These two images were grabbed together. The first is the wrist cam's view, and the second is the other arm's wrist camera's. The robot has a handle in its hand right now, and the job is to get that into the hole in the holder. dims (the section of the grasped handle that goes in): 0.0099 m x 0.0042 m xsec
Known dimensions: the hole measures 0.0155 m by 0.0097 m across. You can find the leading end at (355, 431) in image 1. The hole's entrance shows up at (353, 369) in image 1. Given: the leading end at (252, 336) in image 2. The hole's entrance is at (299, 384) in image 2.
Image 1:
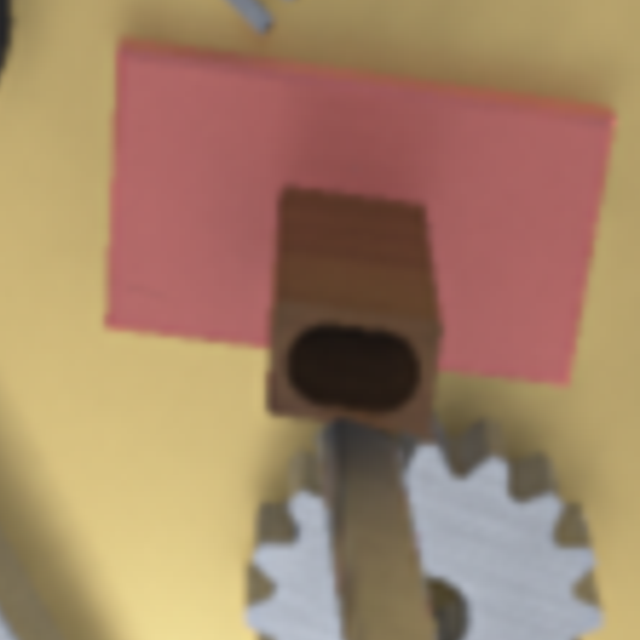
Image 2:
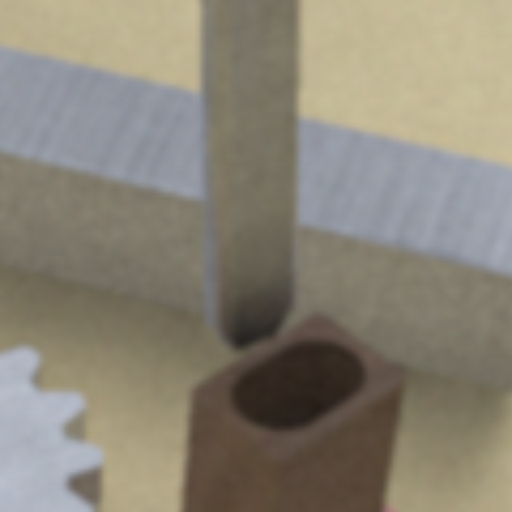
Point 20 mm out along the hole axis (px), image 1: (356, 435)
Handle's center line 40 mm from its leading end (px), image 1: (384, 605)
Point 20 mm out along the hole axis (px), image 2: (318, 234)
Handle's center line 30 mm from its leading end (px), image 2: (250, 100)
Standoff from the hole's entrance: 3 mm
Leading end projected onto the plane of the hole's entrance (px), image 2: (249, 355)
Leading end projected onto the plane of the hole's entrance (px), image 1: (355, 423)
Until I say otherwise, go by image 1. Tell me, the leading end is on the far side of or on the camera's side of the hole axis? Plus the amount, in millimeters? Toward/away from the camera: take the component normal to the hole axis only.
Far side, 6 mm
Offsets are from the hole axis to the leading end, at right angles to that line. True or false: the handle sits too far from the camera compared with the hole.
True
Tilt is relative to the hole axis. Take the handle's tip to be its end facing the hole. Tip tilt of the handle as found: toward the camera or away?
As found, the tip is tilted 4° toward the camera.
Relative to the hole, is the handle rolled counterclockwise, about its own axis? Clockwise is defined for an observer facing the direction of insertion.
No
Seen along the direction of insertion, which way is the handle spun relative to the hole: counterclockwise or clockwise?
It's spun clockwise.
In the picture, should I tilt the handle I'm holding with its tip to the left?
No
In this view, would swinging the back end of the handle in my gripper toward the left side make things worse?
No
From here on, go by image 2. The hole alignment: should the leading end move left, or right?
Right
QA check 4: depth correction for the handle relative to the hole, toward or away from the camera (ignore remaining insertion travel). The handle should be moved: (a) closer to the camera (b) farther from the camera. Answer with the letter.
a
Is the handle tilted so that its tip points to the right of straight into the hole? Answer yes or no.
yes
